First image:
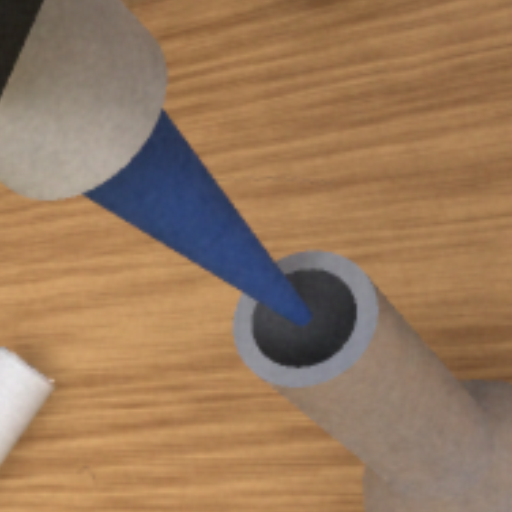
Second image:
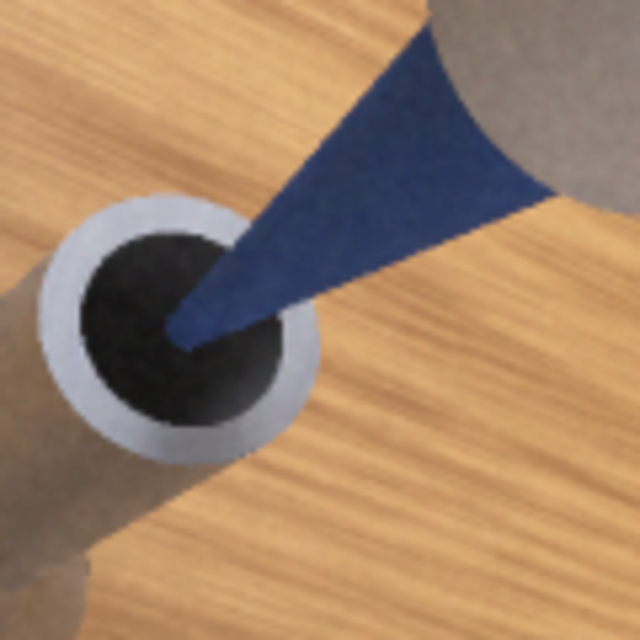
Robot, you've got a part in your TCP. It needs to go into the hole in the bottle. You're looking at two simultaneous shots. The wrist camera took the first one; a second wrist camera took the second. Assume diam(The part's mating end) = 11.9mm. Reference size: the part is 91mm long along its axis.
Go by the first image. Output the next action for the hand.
It's lined up and straight, so guide it straight in.
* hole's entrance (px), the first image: [302, 317]
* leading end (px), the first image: [301, 316]
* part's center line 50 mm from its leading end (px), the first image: [84, 118]
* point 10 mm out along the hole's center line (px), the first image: [269, 285]
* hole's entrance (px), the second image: [184, 329]
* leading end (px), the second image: [185, 329]
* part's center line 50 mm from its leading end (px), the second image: [588, 41]
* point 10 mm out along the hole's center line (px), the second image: [244, 284]
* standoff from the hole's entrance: 0.2 mm
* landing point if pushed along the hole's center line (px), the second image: [184, 330]
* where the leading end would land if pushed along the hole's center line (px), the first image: [302, 317]
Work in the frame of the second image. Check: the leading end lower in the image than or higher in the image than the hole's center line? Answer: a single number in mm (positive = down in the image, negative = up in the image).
+0.1
